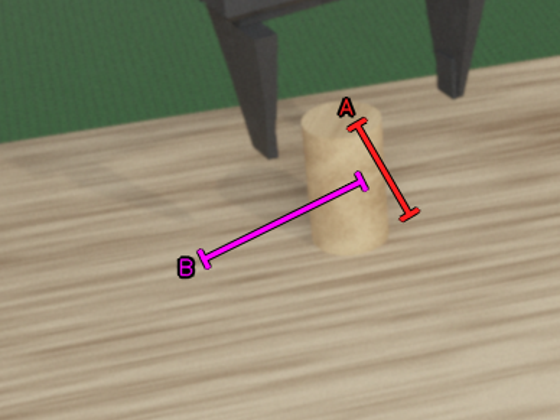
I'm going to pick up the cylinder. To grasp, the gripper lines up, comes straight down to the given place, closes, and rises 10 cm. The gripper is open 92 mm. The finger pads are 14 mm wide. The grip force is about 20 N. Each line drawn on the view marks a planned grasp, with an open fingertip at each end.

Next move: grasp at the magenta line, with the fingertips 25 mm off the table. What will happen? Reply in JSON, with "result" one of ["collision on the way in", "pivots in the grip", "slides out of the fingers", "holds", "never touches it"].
{"result": "collision on the way in"}
